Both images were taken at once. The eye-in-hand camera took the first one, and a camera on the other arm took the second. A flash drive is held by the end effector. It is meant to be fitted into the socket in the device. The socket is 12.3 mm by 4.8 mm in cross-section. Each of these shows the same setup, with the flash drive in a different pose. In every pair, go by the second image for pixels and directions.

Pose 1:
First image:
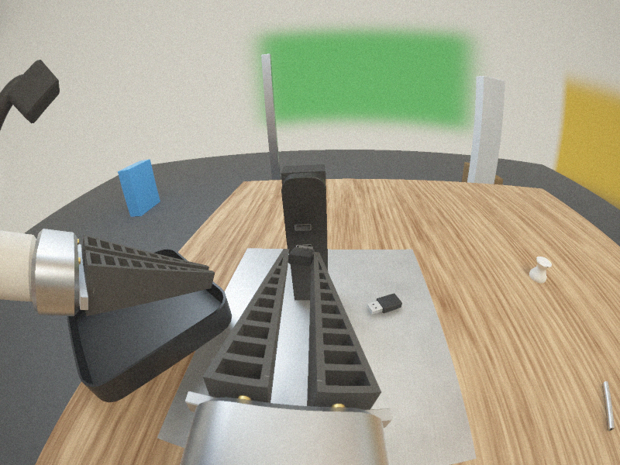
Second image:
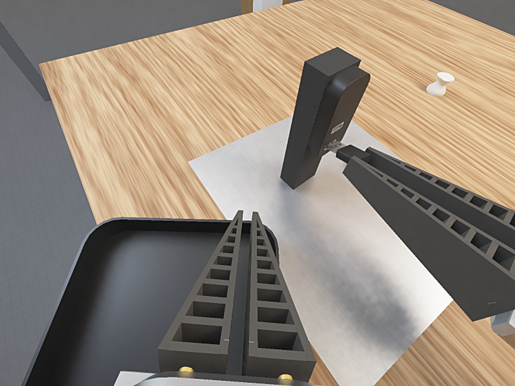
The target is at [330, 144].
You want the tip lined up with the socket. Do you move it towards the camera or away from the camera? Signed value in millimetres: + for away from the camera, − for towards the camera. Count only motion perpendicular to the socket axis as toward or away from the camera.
-1.2
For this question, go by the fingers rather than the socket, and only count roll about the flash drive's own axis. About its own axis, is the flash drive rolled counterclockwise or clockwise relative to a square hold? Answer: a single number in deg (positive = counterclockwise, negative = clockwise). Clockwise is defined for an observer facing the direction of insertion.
2
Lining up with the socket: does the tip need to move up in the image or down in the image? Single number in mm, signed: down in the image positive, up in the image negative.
1.1
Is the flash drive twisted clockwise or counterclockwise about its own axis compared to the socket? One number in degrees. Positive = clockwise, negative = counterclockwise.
6

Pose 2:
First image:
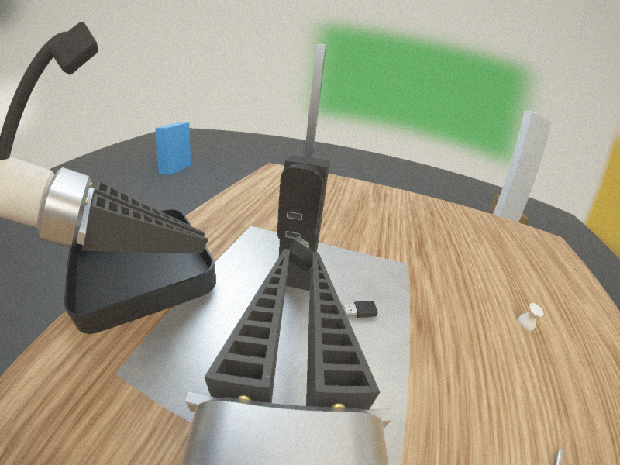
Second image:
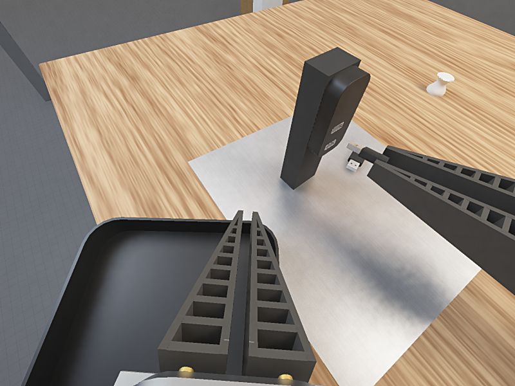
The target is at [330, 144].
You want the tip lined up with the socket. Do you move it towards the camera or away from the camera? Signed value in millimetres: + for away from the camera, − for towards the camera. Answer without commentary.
-5.4
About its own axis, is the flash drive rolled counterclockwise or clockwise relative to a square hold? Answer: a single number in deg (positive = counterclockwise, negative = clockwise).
-30
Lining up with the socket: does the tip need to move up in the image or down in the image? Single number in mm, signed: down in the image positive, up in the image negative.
9.5
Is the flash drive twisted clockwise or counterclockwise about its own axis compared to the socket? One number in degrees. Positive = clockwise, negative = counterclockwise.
30

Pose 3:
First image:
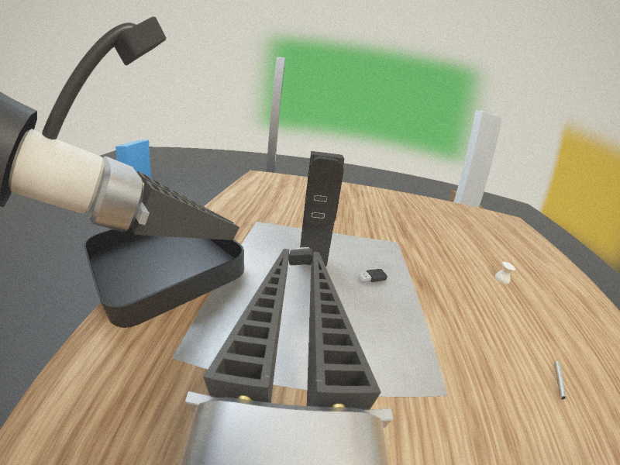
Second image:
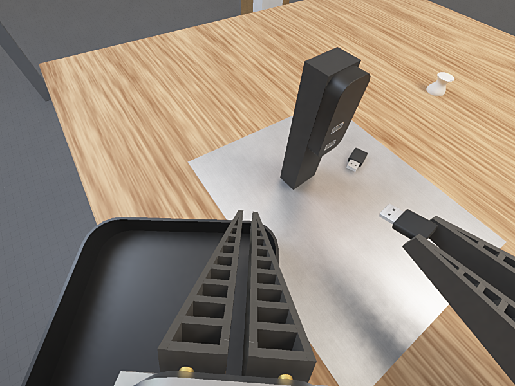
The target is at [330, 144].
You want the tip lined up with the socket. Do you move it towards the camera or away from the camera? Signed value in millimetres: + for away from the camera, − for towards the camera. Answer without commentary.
6.8
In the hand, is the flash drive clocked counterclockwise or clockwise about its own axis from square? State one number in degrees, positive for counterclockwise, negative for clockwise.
11
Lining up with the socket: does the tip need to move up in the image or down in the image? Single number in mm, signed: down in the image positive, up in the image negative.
-13.6
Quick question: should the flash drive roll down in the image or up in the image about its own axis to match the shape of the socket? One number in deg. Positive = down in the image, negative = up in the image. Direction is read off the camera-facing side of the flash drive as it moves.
-12

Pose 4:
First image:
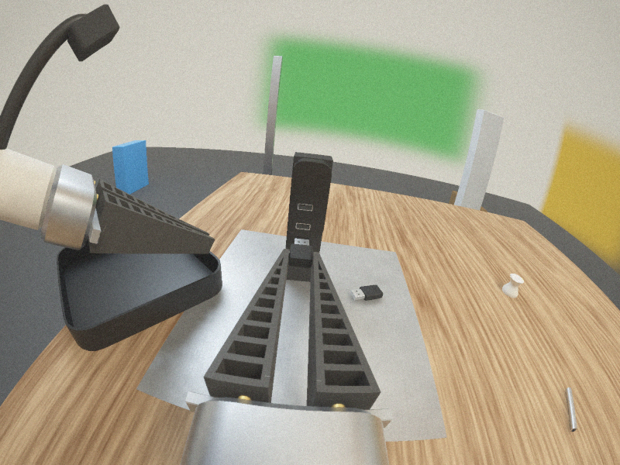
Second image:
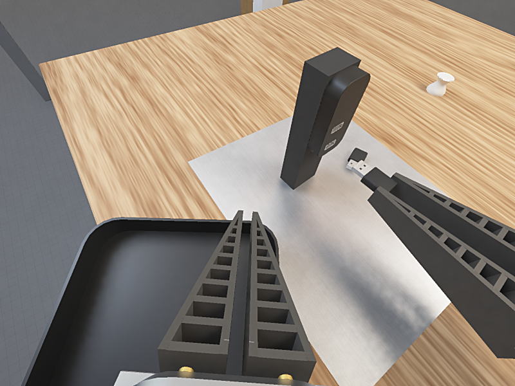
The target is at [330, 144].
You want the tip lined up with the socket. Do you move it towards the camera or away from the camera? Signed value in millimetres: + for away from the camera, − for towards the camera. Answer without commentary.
0.0
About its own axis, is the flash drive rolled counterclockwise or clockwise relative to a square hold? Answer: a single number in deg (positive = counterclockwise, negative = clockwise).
0
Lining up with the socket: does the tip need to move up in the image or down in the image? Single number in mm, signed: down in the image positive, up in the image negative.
0.0
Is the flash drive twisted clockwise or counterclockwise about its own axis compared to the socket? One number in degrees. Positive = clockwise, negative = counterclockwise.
0

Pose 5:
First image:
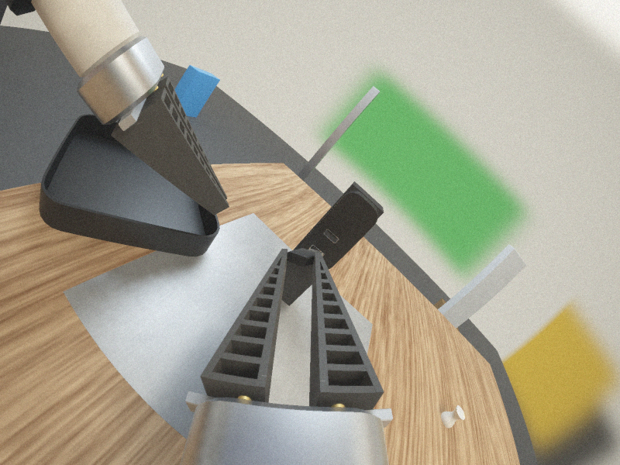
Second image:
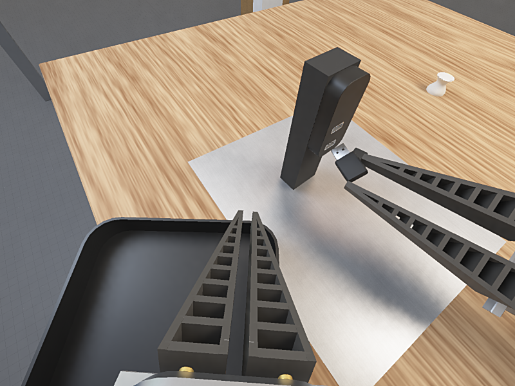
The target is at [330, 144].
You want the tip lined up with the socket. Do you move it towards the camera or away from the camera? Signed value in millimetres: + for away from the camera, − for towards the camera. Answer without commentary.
1.5
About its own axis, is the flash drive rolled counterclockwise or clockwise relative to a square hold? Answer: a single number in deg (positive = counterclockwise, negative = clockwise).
-5
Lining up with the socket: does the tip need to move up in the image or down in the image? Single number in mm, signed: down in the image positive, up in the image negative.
1.7
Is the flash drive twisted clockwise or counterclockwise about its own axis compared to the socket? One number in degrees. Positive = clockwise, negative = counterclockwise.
-32
